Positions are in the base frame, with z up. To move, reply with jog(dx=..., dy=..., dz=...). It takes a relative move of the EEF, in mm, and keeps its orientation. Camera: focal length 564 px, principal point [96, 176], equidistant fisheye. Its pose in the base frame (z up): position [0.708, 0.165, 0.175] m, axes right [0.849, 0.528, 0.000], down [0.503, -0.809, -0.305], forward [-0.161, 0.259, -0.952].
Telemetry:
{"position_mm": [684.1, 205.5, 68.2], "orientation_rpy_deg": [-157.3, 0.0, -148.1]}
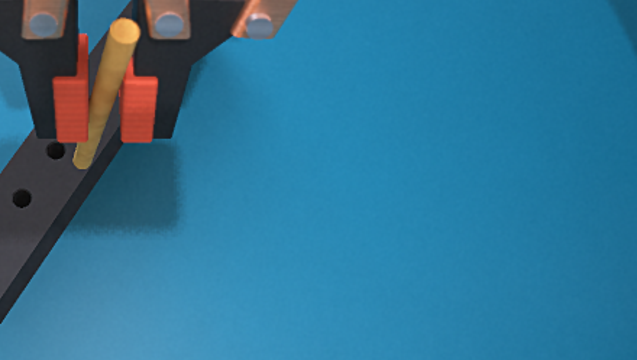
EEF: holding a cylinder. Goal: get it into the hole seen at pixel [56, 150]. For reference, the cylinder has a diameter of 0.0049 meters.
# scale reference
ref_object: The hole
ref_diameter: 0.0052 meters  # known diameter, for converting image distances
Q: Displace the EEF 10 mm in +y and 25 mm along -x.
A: jog(dx=-25.0, dy=10.0, dz=0.0)
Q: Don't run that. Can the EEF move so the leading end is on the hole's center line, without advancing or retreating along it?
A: jog(dx=-10.3, dy=1.8, dz=0.0)
